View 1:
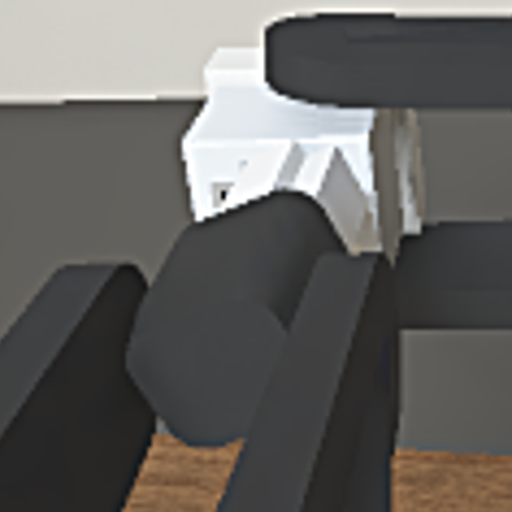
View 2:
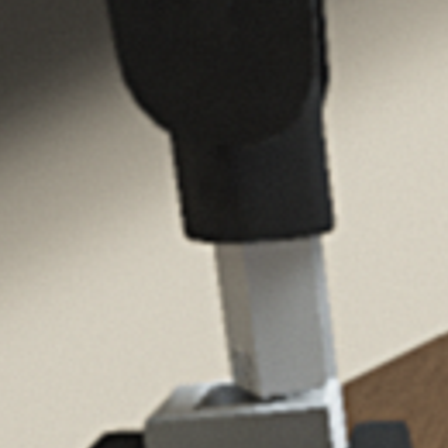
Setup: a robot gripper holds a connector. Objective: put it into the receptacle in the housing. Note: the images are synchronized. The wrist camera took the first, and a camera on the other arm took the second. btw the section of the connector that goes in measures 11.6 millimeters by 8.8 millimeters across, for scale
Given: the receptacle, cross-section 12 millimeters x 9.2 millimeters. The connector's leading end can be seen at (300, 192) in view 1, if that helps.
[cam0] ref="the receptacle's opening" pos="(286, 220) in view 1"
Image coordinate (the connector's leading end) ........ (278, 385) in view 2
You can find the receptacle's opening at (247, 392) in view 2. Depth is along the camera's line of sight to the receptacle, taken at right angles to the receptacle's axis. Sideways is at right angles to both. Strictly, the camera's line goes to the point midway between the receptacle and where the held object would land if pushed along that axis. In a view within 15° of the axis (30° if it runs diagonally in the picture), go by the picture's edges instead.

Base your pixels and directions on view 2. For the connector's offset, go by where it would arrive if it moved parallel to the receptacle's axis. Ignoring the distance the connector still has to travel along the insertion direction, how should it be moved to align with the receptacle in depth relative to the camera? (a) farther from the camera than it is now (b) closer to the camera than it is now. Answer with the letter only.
a
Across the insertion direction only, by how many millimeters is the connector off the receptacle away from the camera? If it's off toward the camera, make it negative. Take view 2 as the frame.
-2.4 mm
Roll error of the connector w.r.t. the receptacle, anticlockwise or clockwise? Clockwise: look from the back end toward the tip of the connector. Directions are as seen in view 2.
anticlockwise
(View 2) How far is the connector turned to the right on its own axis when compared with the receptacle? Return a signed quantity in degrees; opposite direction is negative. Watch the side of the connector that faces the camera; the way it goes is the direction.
+21
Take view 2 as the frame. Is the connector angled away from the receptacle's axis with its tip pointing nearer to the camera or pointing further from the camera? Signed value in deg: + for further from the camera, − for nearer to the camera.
0
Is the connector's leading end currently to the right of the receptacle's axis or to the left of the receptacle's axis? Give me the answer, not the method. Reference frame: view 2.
right
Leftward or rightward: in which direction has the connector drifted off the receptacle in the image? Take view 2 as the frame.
Rightward
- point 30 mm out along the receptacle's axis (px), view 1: (218, 379)
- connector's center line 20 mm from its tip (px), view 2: (253, 186)
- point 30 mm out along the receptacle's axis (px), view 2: (207, 92)
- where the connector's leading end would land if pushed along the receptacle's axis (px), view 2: (279, 392)
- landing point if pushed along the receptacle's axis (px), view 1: (302, 189)
